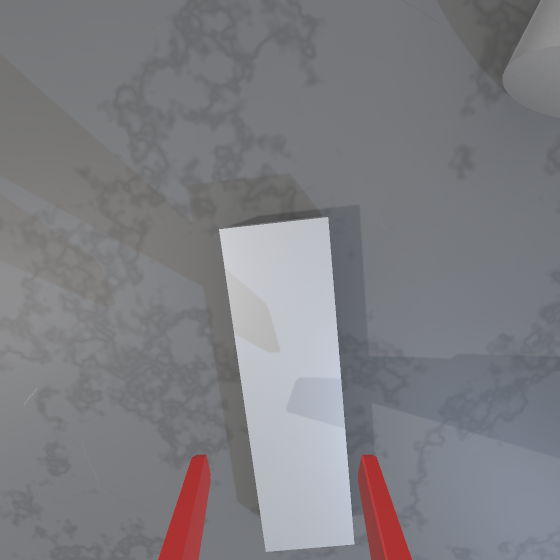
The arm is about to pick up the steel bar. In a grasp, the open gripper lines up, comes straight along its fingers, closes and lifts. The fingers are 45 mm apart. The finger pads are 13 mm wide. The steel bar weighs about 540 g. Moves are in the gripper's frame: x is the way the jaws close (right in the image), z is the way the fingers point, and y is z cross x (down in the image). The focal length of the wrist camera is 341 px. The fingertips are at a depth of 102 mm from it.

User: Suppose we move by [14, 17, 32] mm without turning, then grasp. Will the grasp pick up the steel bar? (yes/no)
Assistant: no

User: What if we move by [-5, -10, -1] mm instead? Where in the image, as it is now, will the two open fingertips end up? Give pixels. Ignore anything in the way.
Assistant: [187, 450] and [348, 449]

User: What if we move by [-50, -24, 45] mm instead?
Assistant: [90, 310] and [209, 309]
